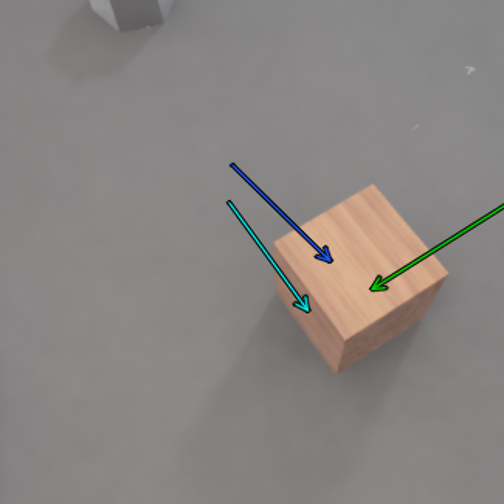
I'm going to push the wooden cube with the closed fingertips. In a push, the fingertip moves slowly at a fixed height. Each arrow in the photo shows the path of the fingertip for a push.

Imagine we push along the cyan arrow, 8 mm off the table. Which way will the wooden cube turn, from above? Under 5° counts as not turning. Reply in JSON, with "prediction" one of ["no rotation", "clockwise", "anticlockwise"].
{"prediction": "anticlockwise"}

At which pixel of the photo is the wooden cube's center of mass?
(353, 283)

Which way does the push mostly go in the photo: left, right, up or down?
down
